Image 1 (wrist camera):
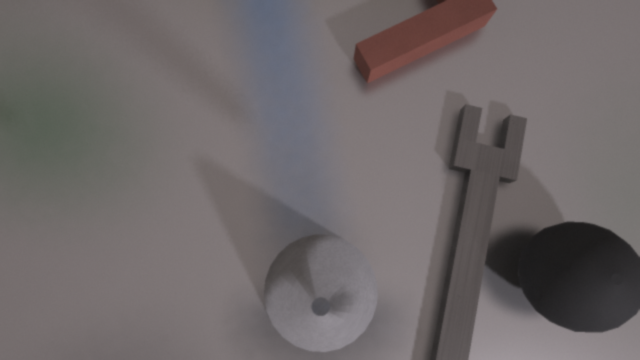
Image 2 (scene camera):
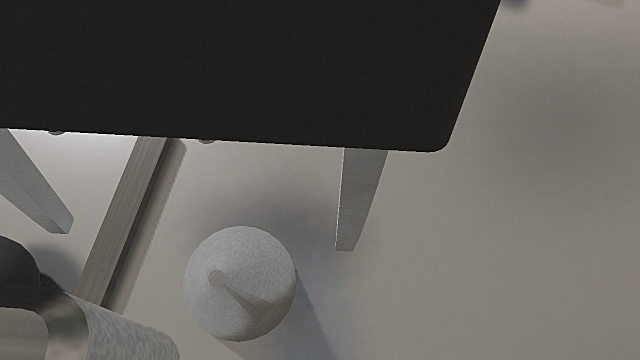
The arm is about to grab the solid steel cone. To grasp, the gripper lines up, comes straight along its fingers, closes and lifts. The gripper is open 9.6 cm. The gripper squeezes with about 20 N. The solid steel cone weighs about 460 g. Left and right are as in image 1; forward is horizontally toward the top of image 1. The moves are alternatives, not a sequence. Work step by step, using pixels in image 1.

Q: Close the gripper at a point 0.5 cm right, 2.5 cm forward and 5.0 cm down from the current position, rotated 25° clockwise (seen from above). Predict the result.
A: Open fingertips: (233, 227) and (434, 323)
Their height above the table: 3.7 cm
Way in: clear.
The fingers overlap it by 2.3 cm from their tips.
They meet a corner or a slope.
That's too steep for friction to hold.
Answer: It slips out of the fingers as they lift.

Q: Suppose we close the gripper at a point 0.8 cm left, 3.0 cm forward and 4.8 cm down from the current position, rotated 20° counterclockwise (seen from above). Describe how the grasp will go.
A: Open fingertips: (196, 301) and (407, 225)
Their height above the table: 3.9 cm
Way in: clear.
Between the pads: nothing. They close 0.2 cm to the side of it.
Answer: The fingers miss it, and close on air.
